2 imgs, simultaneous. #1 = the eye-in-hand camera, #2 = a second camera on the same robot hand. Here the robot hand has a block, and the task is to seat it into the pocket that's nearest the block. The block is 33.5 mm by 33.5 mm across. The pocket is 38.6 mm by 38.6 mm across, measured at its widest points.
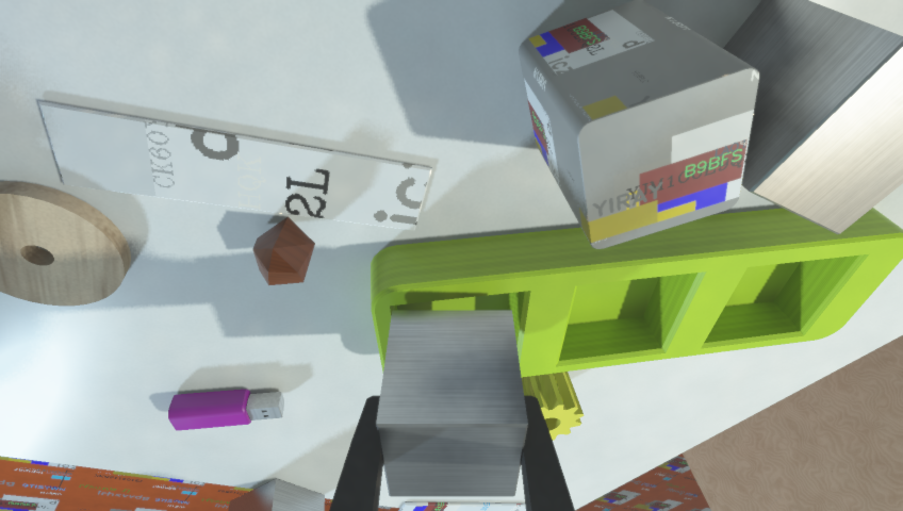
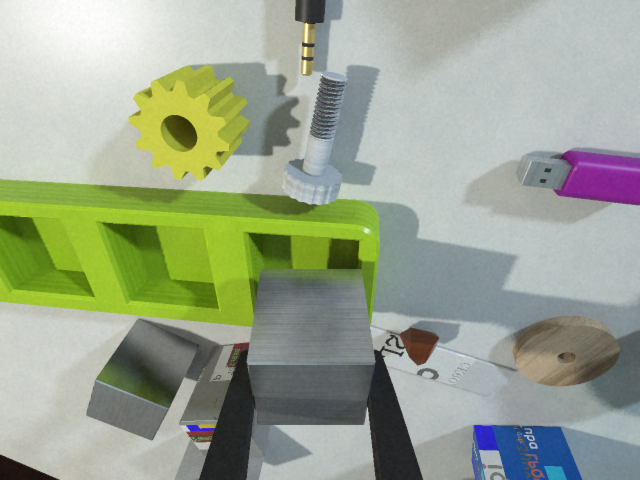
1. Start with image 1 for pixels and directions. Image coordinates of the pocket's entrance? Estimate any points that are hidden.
[460, 342]
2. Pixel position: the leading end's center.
[452, 348]
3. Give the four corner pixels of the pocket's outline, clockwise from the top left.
[394, 308], [525, 294], [515, 369], [405, 383]
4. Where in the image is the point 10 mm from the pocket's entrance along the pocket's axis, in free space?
[465, 368]
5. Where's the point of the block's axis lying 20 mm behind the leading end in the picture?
[452, 405]
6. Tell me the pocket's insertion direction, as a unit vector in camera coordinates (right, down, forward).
[-0.14, -0.67, 0.73]
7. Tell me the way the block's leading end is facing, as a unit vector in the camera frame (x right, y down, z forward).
[0.00, -0.62, 0.78]
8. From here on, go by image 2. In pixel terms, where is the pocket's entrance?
[303, 282]
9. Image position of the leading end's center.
[311, 301]
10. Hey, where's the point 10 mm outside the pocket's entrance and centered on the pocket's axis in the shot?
[298, 301]
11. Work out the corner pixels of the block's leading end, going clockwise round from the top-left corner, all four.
[262, 268], [359, 268], [353, 330], [269, 330]
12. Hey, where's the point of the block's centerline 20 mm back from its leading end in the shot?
[311, 348]
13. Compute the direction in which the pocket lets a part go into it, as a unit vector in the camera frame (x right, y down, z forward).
[0.14, -0.56, 0.82]
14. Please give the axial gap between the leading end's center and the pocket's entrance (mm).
5.3
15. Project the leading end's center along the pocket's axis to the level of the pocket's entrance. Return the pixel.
[313, 292]
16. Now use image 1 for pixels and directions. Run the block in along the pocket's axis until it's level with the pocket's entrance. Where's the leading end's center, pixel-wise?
[449, 334]
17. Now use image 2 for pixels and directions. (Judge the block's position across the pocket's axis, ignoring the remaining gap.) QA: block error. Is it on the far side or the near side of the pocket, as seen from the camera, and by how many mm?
Far side, 3.7 mm
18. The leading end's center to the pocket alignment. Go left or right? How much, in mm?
4.2 mm left
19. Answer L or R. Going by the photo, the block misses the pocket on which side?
R
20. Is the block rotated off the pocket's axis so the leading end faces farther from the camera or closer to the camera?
Closer
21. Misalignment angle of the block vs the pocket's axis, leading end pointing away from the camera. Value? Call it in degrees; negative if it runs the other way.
-3
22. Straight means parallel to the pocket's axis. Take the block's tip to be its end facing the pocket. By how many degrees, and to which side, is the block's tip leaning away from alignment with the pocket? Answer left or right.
8 degrees, left
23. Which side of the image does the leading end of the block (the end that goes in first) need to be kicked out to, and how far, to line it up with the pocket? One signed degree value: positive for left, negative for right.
-8°
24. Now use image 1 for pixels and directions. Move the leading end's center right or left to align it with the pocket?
Right
